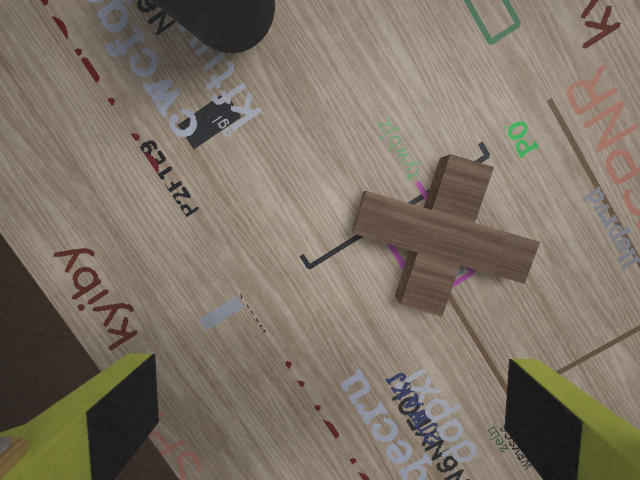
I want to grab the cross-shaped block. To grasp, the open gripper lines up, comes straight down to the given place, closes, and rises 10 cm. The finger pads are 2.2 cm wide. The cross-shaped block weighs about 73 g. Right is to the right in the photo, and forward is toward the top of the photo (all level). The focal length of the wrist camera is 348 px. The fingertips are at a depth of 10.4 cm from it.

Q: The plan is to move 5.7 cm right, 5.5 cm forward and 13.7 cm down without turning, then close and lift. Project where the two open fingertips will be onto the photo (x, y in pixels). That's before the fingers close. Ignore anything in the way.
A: [337, 201] and [494, 202]

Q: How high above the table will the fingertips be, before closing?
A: 1.5 cm

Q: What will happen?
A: It's held firmly, and lifts cleanly.

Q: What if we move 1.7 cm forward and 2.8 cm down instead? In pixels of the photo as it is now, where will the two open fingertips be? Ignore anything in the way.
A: [191, 305] and [470, 308]

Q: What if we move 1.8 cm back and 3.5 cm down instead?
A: [202, 383] and [459, 387]

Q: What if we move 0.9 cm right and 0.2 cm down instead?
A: [188, 385] and [533, 391]

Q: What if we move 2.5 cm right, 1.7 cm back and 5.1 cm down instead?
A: [270, 363] and [504, 366]

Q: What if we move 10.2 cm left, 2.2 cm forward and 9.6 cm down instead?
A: [64, 260] and [242, 261]

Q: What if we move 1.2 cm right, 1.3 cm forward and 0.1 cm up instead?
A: [191, 349] and [552, 354]
